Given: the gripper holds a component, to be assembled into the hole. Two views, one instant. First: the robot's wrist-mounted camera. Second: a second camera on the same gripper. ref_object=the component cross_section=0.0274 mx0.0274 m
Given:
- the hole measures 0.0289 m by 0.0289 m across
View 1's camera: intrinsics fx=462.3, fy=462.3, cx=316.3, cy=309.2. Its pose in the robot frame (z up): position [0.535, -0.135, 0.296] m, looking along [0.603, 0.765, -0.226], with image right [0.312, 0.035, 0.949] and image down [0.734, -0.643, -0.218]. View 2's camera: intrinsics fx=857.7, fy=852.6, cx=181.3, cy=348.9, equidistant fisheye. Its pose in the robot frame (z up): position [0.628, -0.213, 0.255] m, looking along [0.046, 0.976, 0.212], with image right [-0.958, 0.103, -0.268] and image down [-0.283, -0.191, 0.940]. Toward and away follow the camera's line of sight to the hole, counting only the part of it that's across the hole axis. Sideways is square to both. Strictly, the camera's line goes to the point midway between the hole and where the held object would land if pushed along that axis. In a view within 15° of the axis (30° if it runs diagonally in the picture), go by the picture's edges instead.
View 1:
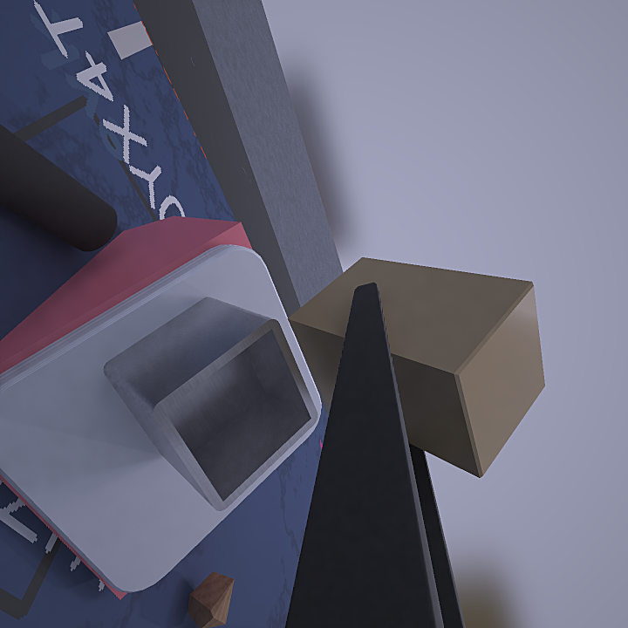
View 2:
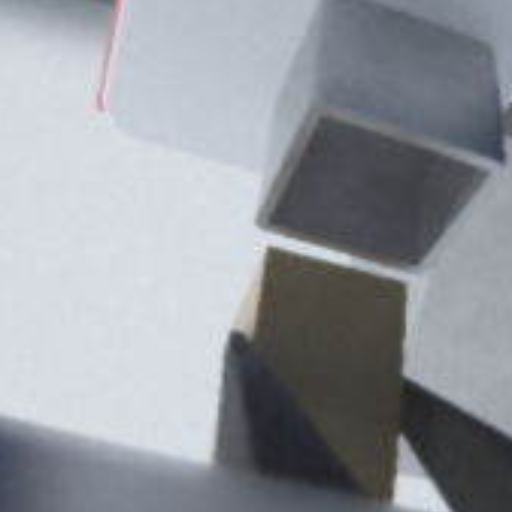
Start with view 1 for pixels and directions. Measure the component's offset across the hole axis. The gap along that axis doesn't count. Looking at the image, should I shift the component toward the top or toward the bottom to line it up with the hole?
Shift it toward the bottom of the image.

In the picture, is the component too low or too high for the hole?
It's too high in the picture.

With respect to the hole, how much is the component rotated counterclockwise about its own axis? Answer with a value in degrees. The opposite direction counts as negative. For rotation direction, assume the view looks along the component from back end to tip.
2

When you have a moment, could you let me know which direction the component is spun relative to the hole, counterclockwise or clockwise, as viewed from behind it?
Counterclockwise

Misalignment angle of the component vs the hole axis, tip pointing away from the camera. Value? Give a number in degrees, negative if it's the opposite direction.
0

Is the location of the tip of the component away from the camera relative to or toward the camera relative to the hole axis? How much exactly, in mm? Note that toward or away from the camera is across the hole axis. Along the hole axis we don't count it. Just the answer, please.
Away, 17.1 mm

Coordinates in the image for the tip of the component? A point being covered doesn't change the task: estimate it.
(342, 329)

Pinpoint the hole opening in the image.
(247, 415)

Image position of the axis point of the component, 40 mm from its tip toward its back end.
(483, 373)

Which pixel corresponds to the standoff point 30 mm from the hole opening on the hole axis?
(338, 474)

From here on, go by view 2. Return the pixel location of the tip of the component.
(316, 299)

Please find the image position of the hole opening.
(374, 198)

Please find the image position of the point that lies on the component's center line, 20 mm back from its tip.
(306, 388)

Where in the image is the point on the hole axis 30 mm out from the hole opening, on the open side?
(364, 352)

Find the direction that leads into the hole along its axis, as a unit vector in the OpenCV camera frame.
[0.18, -0.86, 0.49]

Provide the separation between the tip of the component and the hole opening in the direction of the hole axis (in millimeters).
0.1 mm

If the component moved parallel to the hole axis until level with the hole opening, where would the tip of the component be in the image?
(316, 299)

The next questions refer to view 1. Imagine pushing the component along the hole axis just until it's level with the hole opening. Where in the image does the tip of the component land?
(341, 329)
